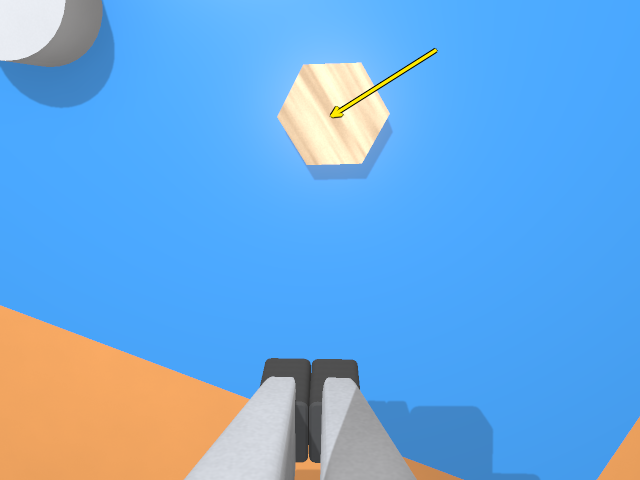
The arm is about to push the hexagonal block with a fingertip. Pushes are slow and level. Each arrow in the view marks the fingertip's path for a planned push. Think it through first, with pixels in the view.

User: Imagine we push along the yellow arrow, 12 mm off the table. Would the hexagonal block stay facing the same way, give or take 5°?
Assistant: Center of mass: (333, 114)
Path: (435, 50) to (332, 115)
The line of the push goes through the center of mass.
That leaves almost no lever to turn it.
Answer: Yes.
